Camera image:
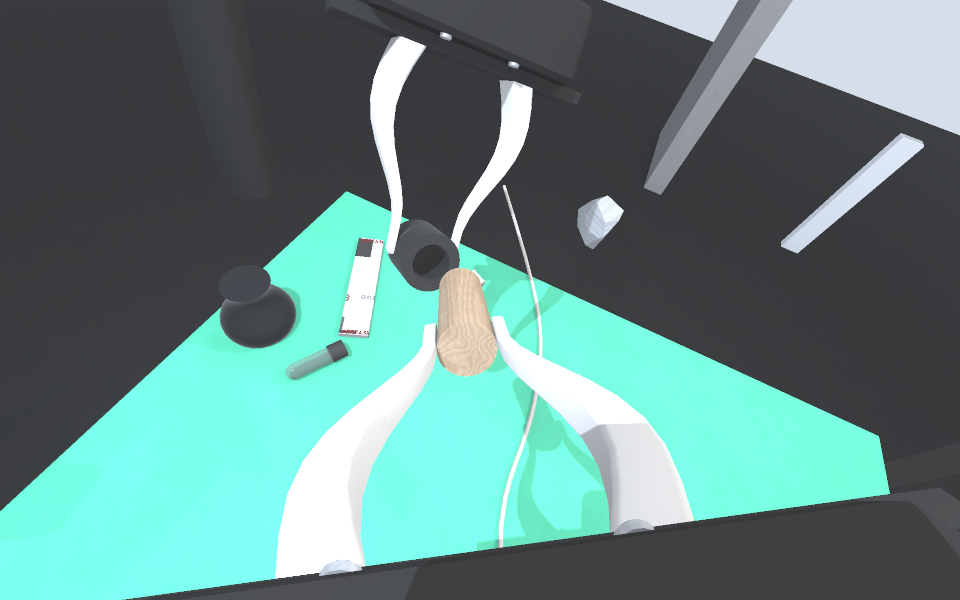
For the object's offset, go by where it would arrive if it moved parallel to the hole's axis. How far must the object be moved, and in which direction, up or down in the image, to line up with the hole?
2.4 mm up

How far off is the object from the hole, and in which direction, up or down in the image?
2.4 mm down

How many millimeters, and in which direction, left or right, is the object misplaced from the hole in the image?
3.6 mm, right

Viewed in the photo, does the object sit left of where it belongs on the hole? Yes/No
No

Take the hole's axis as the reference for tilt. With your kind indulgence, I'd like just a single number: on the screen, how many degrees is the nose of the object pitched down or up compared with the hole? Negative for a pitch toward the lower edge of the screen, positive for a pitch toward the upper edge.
-7°

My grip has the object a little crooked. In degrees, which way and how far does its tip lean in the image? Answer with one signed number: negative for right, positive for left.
-20°
